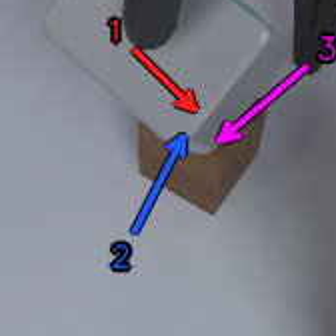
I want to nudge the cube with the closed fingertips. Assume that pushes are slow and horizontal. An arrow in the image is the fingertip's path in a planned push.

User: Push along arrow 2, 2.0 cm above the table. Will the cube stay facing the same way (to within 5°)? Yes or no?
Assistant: No
